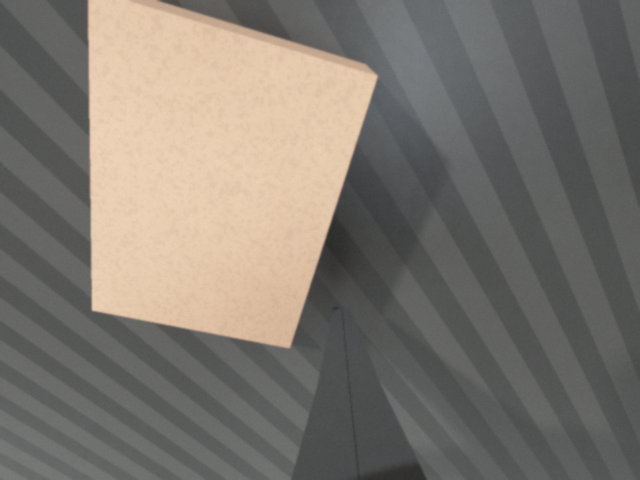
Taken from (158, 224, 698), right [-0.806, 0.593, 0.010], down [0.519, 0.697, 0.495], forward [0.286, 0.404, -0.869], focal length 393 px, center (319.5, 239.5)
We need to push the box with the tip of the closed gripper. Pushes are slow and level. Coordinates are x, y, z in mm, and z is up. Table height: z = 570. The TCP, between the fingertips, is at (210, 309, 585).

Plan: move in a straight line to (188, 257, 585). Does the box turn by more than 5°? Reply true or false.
true

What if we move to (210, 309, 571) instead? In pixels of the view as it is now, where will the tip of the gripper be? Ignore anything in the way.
(339, 297)
